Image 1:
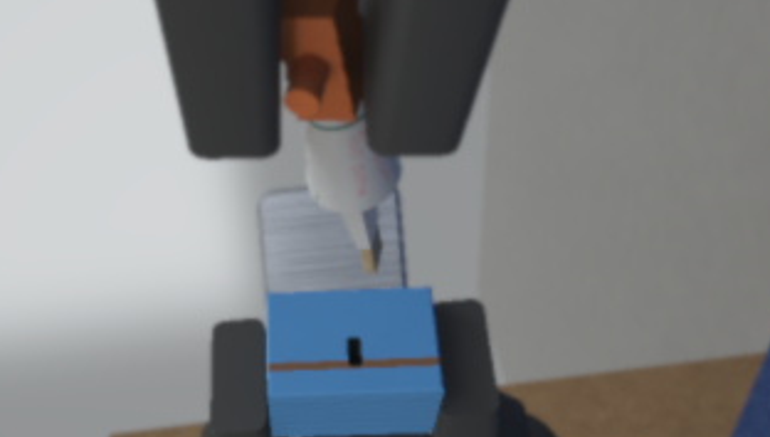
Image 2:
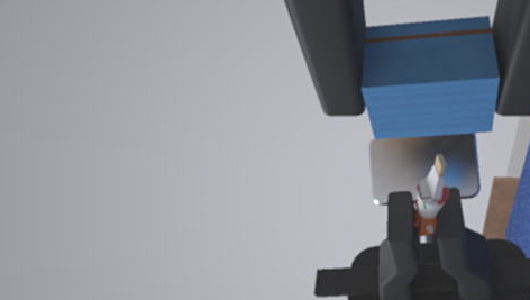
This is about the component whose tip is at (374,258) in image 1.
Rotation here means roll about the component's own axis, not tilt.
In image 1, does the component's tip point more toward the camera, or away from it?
Away
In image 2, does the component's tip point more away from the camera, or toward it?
Toward
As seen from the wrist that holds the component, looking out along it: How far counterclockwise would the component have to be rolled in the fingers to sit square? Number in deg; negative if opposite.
+15
